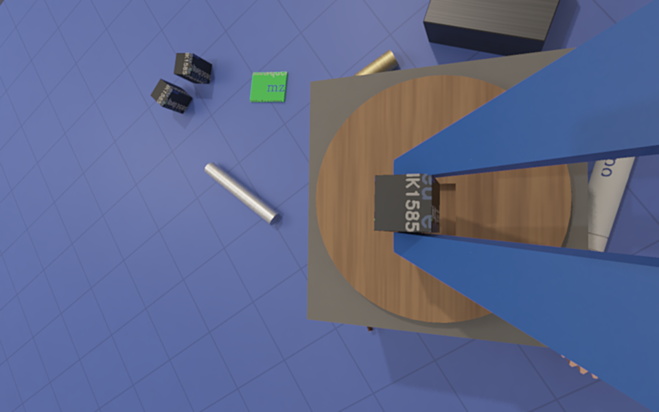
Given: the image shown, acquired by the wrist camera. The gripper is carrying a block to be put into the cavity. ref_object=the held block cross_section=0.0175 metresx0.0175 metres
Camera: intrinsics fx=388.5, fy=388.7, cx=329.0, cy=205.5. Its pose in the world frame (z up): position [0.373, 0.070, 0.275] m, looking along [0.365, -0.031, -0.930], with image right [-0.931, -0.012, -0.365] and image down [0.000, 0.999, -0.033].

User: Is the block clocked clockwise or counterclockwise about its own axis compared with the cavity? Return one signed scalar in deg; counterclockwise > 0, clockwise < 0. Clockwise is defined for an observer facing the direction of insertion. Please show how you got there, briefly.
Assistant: Across its leading end, its midline runs from (414, 232) to (415, 184)
Matched to the cavity, that would run from (414, 232) to (415, 184)
So it's rolled about 0°
=> 0
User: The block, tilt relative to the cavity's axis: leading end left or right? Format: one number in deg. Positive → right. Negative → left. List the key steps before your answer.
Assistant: Leading end at (415, 208)
20 mm back along its center line: (405, 203)
If it were straight, that would be at (404, 206)
The difference has a component of 0.1 px right
At about 3.16 px/mm, that's 0.1 / 3.16 = 0.0 mm
Its back end leans asin(0.0 / 20) = 0° that way
=> 0
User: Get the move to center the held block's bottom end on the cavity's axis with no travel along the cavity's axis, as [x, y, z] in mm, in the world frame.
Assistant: [-2.0, -0.2, 0.0]
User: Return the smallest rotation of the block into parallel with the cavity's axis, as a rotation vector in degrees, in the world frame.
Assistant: [-2, 0, 0]
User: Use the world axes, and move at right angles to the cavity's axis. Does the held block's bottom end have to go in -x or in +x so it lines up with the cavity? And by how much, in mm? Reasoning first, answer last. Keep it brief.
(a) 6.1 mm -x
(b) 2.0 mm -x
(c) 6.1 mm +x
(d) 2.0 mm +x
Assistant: Move right ≈ 2.0 mm, along [-1.00, -0.01, 0.00]
Move down in the image ≈ -0.1 mm, along [-0.01, 1.00, 0.00]
x: 2.0 × -1.0 + -0.1 × -0.01 = -2.0 mm
=> b
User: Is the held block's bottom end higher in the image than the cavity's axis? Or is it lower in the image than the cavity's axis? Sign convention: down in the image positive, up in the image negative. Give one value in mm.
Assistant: 0.1
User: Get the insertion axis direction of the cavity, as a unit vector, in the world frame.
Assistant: [0.00, 0.00, -1.00]
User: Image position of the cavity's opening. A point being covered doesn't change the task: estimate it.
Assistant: (428, 209)
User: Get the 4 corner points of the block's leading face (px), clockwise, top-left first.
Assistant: (391, 184), (440, 183), (439, 232), (391, 231)
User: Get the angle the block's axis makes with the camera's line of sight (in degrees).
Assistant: 10 deg
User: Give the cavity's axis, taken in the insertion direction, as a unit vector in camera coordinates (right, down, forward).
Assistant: [0.37, 0.03, 0.93]
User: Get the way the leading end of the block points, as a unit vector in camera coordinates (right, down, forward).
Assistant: [0.36, 0.07, 0.93]
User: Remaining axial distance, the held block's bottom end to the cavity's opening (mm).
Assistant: Can't tell exactly when looking along the axis: roughly 18 to 36 mm. A side view would help.
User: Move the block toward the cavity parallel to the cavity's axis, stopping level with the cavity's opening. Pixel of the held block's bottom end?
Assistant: (424, 209)
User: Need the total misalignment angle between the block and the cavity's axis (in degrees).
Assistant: 2 deg
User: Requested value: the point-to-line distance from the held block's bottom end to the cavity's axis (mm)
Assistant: 2.0 mm
